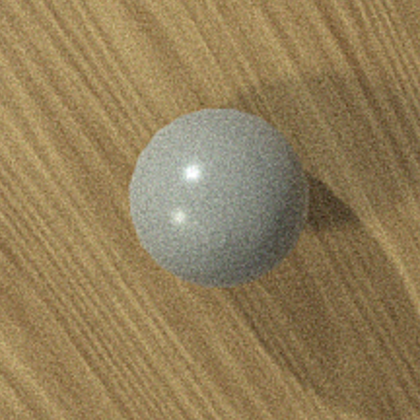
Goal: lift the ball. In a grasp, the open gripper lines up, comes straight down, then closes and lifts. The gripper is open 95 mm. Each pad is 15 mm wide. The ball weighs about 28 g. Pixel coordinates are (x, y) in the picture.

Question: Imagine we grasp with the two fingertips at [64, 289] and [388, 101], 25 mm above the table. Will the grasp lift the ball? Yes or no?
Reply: Yes
